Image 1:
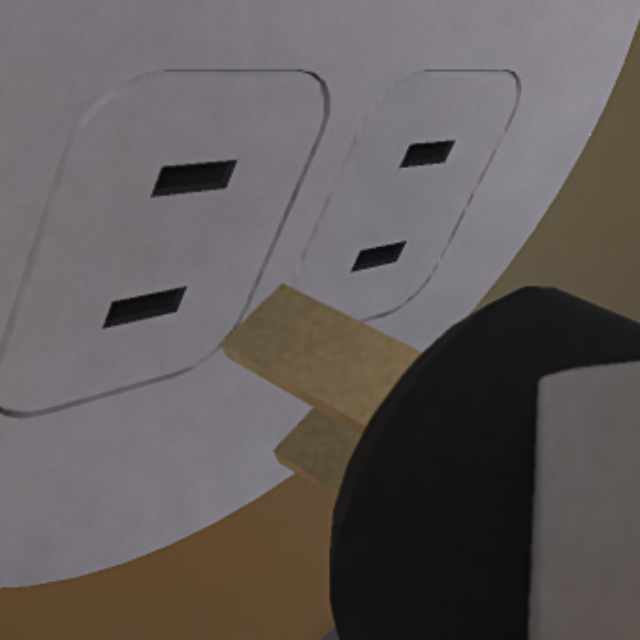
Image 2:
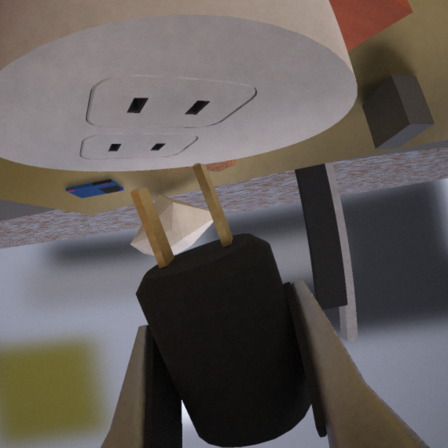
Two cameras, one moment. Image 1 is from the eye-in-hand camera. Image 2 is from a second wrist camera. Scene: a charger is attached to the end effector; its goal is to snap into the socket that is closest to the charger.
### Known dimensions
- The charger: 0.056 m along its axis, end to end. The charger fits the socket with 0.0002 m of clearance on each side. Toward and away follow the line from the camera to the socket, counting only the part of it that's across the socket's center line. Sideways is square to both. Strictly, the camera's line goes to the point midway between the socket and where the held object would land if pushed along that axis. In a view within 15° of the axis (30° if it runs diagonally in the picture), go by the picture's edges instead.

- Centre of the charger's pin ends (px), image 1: (277, 374)
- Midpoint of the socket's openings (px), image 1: (169, 244)
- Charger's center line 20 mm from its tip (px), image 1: (494, 496)
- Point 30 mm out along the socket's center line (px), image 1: (431, 502)
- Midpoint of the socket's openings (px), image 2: (167, 106)
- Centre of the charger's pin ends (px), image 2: (167, 176)
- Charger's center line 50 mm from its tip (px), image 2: (248, 394)
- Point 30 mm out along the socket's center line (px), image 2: (182, 257)
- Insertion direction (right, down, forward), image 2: [-0.09, -1.00, 0.04]
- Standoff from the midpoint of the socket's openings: 14.5 mm
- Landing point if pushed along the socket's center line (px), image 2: (161, 106)
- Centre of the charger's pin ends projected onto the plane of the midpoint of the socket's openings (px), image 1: (162, 259)

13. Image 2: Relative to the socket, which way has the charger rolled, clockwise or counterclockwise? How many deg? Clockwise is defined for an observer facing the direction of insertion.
Counterclockwise, 35°

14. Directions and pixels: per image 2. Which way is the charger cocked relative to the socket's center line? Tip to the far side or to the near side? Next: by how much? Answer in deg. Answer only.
Near side, 5°

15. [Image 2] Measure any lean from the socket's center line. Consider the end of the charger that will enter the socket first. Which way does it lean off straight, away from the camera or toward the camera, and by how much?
Toward the camera, 5°

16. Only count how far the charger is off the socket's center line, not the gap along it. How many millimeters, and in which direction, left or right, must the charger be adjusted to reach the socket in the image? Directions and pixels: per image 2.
1.3 mm, right

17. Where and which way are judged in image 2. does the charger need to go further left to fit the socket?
no

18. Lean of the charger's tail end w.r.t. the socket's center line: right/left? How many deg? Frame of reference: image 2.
Right, 16°

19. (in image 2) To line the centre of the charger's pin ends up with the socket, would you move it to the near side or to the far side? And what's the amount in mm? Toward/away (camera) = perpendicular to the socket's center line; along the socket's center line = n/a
Far side, 0.6 mm

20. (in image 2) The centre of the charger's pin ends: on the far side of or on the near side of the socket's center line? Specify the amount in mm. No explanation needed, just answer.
Near side, 0.6 mm

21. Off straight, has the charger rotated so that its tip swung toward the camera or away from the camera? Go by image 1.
Away from the camera
